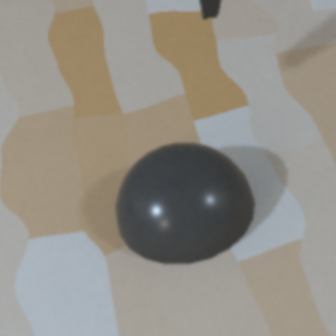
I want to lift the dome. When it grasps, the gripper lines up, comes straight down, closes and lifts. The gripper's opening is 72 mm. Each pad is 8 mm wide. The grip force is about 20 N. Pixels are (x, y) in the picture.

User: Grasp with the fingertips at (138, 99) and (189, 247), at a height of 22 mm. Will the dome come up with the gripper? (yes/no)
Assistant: no
